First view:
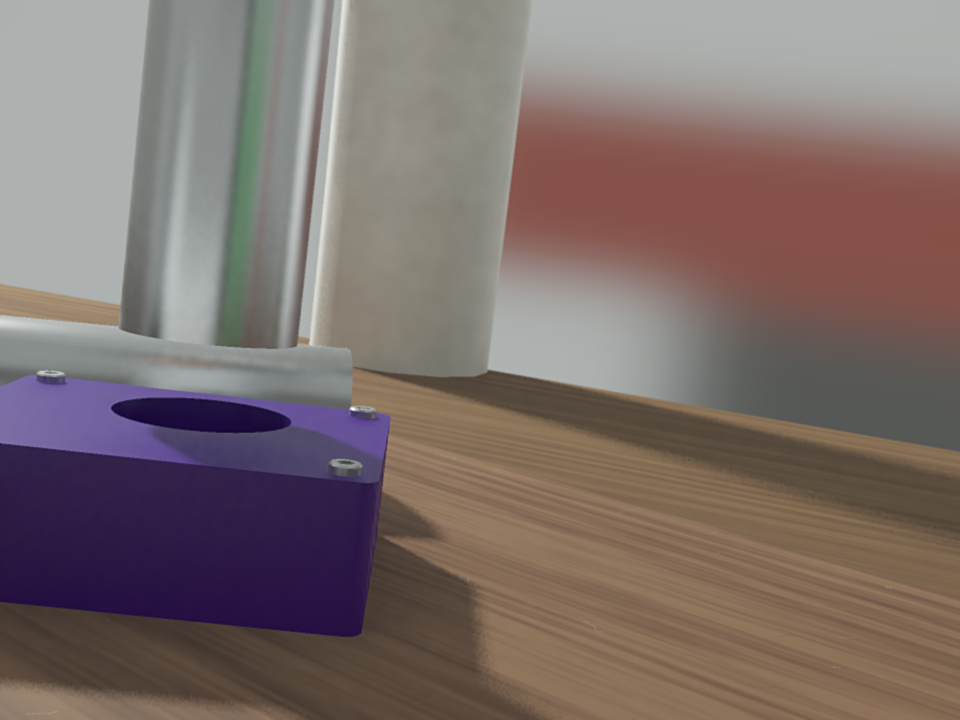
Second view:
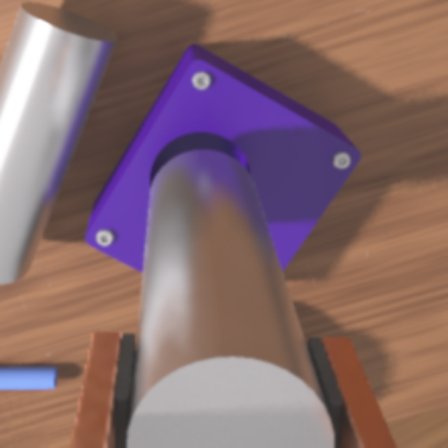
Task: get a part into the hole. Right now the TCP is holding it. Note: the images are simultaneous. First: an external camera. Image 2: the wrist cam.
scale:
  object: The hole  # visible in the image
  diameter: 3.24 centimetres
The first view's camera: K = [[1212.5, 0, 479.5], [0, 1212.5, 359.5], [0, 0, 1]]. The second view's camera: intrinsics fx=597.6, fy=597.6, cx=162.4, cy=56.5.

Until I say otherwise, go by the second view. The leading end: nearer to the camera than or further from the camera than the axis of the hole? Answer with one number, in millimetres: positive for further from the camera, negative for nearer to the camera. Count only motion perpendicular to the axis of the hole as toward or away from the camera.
0.1

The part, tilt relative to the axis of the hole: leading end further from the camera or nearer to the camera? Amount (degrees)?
further, 1.0°

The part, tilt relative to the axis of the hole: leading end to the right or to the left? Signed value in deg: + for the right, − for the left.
1.2
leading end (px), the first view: [209, 336]
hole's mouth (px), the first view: [202, 414]
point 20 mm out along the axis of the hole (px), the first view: [213, 306]
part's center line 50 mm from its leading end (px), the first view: [237, 57]
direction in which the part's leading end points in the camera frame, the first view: [-0.12, 0.99, 0.09]
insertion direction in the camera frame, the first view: [-0.12, 0.99, 0.12]
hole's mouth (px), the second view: [200, 179]
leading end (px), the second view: [203, 200]
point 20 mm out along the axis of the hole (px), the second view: [204, 208]
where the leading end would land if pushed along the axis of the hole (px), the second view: [200, 180]
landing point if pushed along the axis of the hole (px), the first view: [202, 414]
